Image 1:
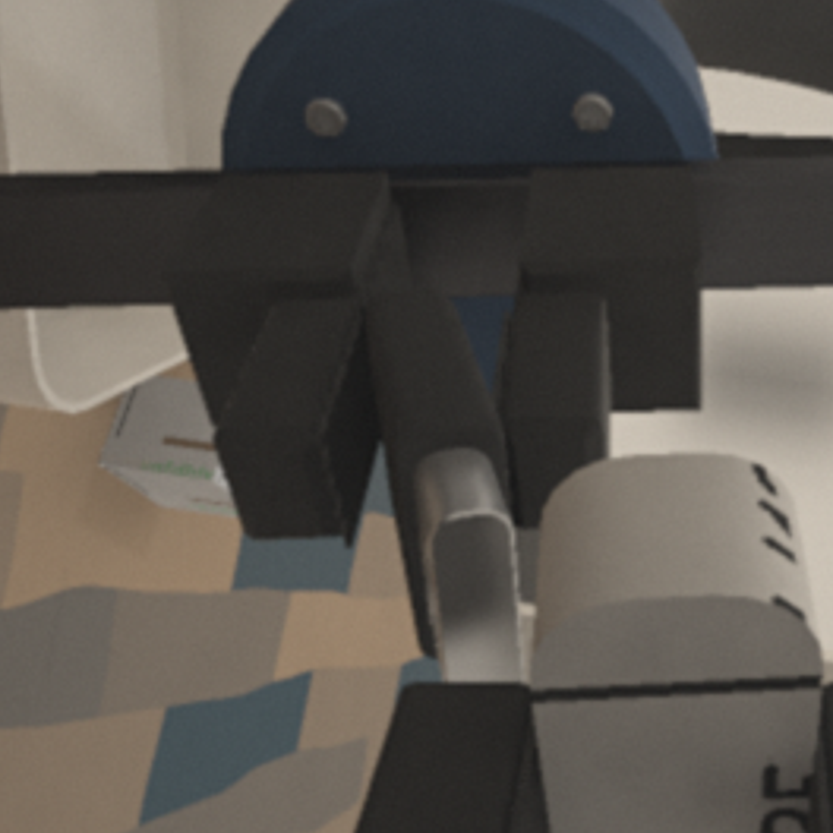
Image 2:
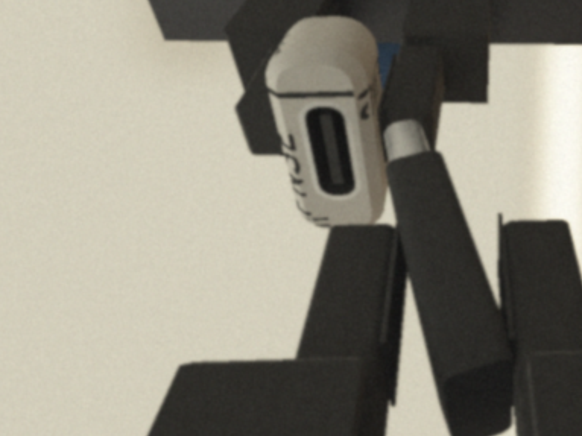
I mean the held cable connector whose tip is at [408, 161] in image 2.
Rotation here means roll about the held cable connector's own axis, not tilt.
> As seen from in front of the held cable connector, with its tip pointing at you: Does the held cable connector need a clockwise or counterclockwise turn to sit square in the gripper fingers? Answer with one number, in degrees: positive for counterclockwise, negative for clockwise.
2

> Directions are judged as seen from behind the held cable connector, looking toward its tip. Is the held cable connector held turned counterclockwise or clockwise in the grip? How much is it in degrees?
counterclockwise, 2°
